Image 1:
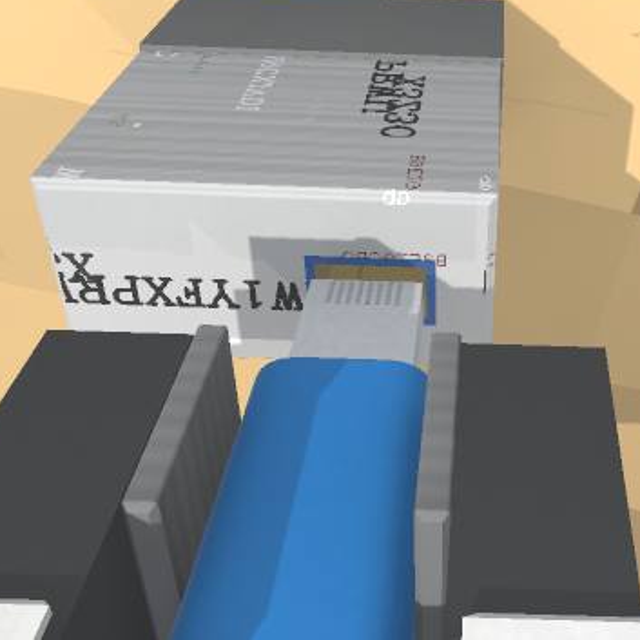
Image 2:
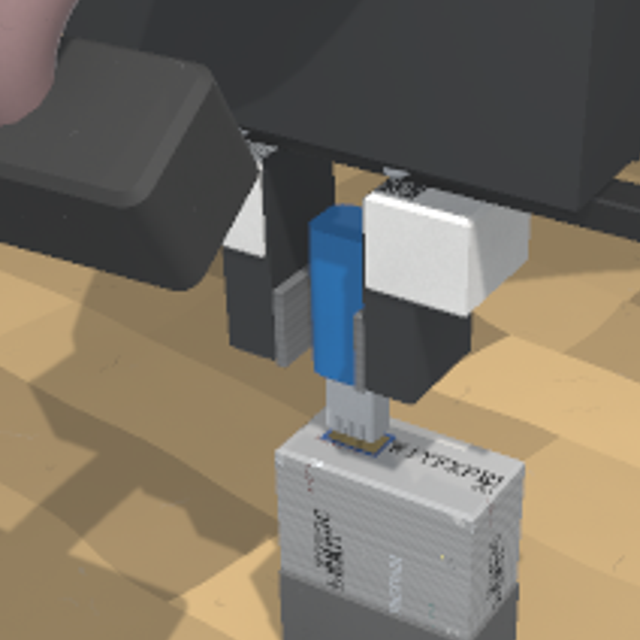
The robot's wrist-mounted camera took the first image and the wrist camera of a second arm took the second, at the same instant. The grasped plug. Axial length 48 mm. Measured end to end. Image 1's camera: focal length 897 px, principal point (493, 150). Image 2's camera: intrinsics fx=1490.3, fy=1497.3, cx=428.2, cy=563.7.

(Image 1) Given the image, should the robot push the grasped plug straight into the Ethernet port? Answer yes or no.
Yes. It's lined up and straight, so slide it straight in.

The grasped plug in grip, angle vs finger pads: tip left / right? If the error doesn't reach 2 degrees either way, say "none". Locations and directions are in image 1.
none
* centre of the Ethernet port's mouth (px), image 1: (371, 291)
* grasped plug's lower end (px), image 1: (368, 303)
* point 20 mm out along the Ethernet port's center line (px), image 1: (342, 433)
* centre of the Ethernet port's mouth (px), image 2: (358, 437)
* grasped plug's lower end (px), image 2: (358, 429)
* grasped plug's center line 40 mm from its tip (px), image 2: (355, 259)
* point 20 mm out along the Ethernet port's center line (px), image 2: (357, 357)
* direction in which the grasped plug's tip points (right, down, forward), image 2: [-0.02, 0.78, 0.63]
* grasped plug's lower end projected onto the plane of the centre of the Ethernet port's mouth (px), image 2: (358, 437)
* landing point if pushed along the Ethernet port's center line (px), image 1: (371, 290)

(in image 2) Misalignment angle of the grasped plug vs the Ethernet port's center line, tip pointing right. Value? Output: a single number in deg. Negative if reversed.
0.0

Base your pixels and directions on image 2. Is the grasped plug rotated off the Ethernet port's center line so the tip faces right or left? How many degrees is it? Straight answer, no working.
0.0 degrees
